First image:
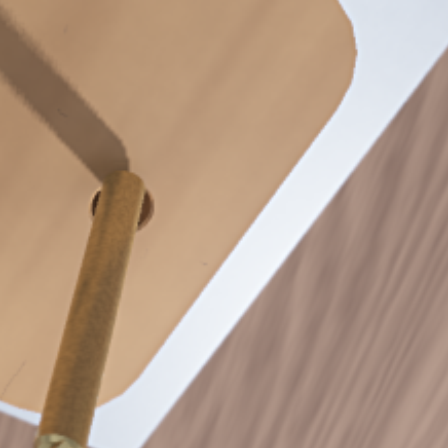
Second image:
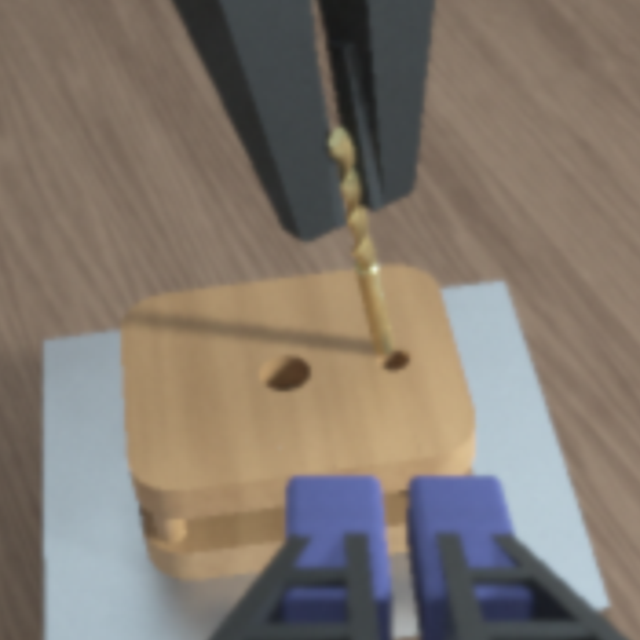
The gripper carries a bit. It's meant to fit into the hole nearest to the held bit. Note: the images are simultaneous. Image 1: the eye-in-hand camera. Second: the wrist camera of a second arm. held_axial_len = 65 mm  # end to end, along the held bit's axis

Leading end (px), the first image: (124, 183)
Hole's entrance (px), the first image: (121, 208)
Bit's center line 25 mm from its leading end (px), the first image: (70, 406)
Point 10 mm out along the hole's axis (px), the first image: (135, 269)
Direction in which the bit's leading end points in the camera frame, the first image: [0.25, -0.64, 0.73]
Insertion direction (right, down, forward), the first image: [-0.01, -0.47, 0.88]
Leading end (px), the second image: (384, 347)
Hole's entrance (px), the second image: (393, 359)
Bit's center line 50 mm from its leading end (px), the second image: (349, 195)
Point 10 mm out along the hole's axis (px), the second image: (392, 317)
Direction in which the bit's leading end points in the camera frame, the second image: [0.13, 0.37, 0.92]
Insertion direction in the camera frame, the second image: [0.05, 0.67, 0.74]
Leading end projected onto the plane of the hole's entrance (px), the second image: (384, 350)
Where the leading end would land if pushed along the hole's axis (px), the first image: (124, 179)
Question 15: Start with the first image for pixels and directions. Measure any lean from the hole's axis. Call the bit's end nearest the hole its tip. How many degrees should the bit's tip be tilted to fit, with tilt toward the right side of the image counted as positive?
-18.0°
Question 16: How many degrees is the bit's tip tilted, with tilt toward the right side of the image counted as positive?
18.0°
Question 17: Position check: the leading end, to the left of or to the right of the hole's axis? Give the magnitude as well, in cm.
Right, 0.1 cm
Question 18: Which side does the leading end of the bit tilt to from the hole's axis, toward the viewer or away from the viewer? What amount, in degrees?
Toward, 9.2°
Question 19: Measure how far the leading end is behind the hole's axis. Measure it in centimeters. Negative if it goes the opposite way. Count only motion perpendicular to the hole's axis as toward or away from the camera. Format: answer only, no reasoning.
-0.3
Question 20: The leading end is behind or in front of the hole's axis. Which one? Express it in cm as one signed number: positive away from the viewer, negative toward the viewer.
-0.3
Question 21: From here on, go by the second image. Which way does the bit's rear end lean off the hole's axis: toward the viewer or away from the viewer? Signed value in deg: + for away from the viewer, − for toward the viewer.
-19.6
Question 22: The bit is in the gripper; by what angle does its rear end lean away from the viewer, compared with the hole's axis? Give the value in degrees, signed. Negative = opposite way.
-19.6
